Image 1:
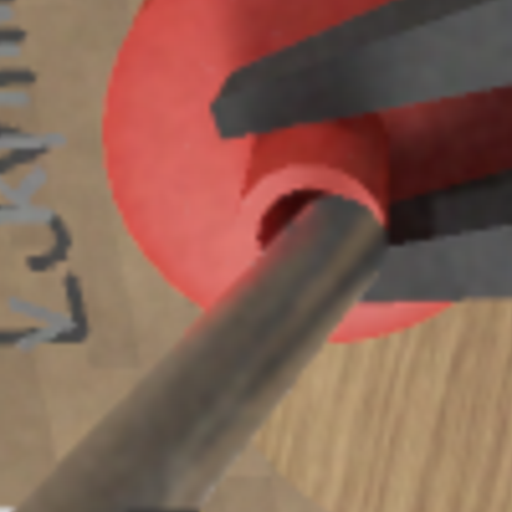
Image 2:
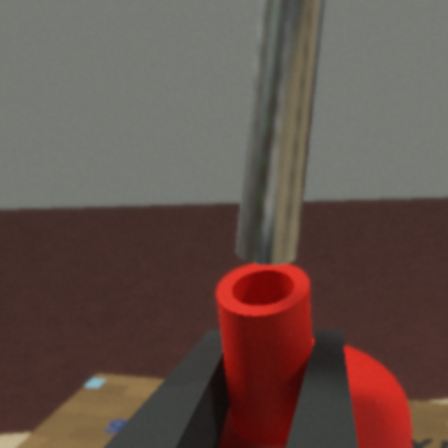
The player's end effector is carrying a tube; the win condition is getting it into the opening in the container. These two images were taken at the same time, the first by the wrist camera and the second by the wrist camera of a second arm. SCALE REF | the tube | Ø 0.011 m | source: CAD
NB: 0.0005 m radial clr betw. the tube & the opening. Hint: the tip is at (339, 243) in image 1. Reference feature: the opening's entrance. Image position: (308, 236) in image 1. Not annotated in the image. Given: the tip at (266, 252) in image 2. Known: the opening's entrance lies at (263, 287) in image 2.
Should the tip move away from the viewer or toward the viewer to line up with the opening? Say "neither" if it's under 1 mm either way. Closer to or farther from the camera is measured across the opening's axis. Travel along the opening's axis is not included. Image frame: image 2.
away

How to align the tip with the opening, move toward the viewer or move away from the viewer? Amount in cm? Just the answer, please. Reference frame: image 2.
away, 0.51 cm

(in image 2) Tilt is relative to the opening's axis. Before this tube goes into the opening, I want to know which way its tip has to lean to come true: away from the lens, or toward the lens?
Away from the lens

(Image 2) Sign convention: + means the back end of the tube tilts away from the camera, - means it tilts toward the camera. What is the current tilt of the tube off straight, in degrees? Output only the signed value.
+8.0

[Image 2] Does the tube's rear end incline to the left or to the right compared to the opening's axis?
right

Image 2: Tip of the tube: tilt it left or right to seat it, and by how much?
Right by 9.8°

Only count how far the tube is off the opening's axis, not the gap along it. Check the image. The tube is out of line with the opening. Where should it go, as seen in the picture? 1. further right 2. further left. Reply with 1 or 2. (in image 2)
2
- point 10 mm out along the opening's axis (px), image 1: (304, 269)
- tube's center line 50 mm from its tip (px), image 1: (203, 402)
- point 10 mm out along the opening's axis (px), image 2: (259, 242)
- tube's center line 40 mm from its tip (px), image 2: (289, 34)
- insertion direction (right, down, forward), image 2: [0.00, 0.92, 0.39]
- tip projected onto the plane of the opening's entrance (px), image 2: (270, 302)
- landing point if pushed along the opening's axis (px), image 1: (342, 208)
